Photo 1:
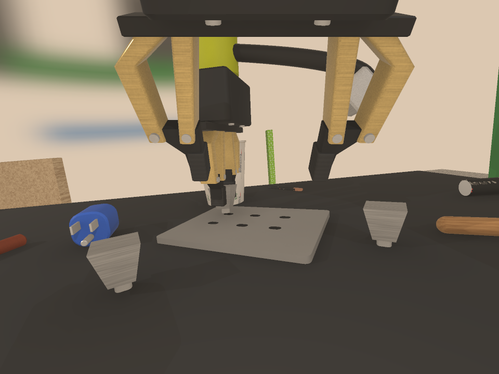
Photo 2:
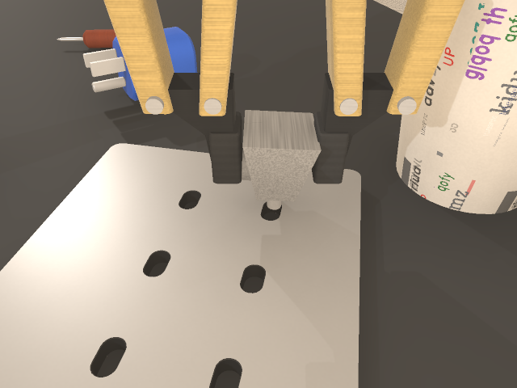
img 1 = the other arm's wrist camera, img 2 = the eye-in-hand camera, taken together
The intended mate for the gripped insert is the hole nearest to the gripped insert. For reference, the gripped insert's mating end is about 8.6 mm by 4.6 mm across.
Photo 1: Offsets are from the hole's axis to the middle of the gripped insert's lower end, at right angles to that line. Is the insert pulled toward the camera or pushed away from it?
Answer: pushed
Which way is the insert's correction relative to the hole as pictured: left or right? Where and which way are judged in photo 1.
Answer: Right
